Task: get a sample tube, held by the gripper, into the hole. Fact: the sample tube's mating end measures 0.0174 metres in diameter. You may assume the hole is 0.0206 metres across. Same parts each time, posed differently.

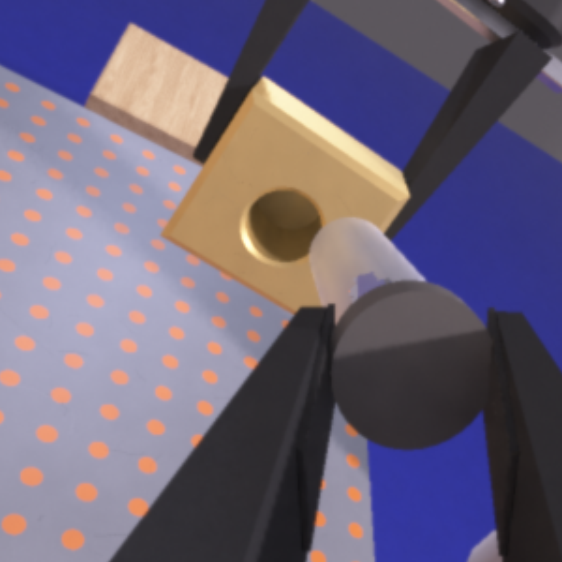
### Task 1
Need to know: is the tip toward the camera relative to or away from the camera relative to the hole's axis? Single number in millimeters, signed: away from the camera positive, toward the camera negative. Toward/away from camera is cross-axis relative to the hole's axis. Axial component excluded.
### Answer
-8.7

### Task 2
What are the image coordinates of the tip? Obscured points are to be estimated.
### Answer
(349, 256)

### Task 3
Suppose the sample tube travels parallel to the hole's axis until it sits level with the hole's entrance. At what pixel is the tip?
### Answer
(347, 204)

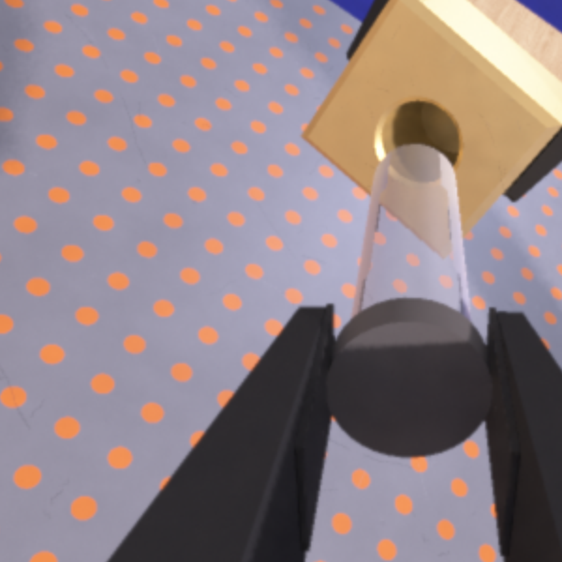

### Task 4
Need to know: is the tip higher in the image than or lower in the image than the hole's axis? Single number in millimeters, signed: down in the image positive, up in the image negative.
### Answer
+1.0

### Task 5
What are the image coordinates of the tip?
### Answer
(414, 182)

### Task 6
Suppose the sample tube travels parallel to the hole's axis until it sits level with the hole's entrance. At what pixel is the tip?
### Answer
(452, 150)

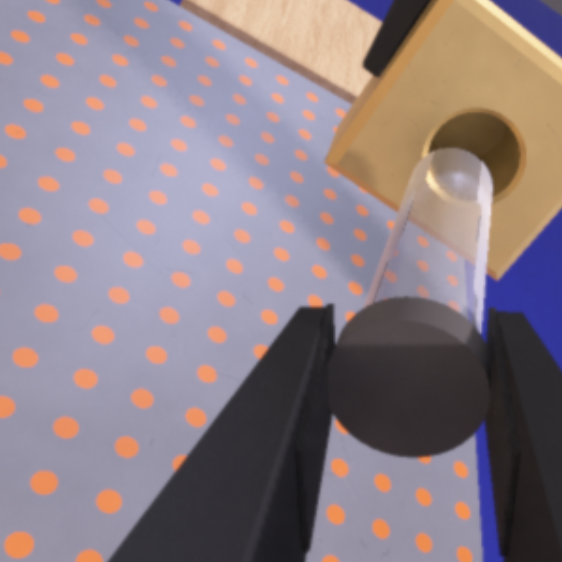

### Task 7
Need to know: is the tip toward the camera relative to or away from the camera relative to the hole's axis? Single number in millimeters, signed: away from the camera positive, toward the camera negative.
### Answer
+2.0

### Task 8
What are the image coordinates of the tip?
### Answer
(451, 186)

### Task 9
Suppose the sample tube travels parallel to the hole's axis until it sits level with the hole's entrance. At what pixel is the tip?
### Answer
(450, 172)

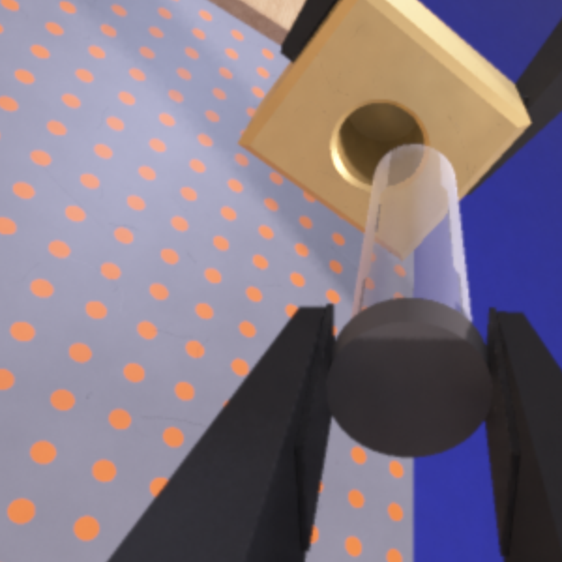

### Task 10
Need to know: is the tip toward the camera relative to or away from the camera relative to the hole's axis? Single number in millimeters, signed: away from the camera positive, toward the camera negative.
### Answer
+0.4

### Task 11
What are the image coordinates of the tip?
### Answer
(414, 182)

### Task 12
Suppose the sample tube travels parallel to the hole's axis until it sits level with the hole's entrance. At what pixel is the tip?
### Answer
(413, 150)

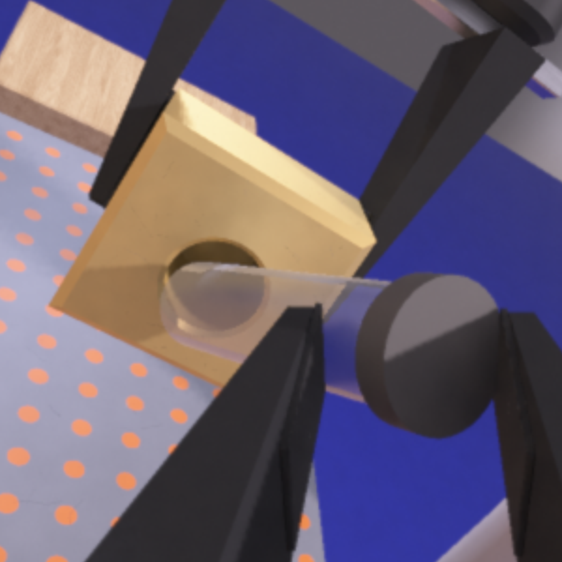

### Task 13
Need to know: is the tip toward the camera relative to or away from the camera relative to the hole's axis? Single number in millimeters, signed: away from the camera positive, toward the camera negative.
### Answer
+1.2

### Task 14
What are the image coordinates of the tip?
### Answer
(200, 304)

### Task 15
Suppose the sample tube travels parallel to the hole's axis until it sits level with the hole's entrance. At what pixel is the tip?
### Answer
(202, 292)

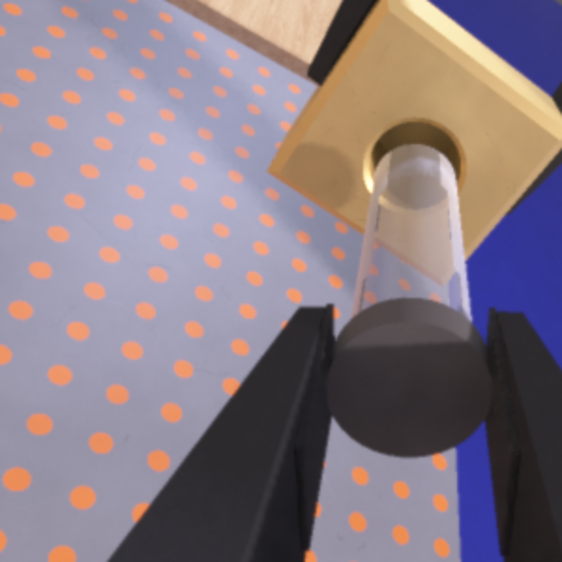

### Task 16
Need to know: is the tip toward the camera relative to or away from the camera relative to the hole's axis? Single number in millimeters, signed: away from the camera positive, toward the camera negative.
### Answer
0.0

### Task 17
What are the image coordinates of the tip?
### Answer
(414, 182)

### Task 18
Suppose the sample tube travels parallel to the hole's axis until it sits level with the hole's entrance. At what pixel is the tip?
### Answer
(415, 168)

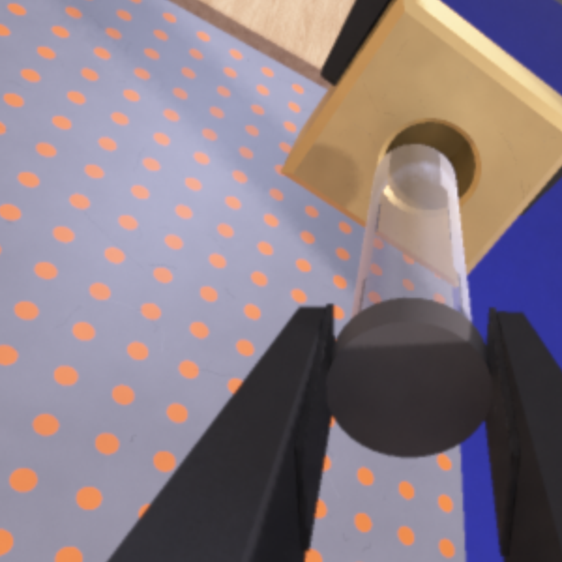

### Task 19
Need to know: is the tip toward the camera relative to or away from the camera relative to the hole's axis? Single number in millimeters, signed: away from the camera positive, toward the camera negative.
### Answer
0.0

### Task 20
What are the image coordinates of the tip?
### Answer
(414, 182)

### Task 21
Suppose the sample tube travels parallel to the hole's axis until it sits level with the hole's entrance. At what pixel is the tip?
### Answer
(415, 169)

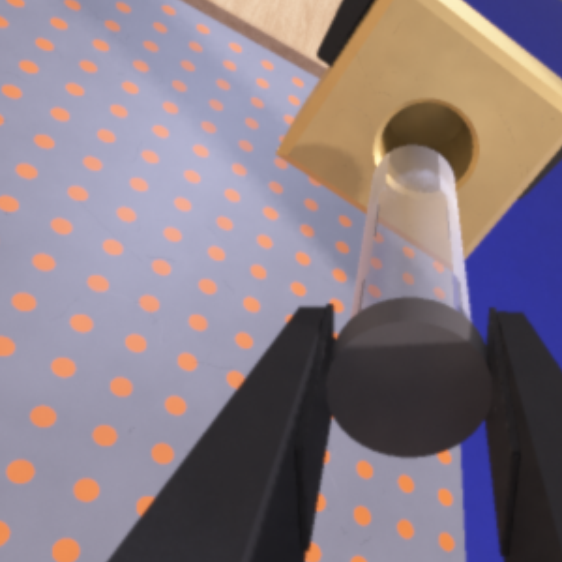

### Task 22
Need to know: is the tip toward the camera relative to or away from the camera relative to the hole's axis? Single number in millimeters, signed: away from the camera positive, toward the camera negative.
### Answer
+4.6

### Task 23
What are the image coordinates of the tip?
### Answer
(413, 183)

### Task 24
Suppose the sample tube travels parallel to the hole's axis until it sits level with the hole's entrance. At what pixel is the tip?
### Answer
(413, 170)
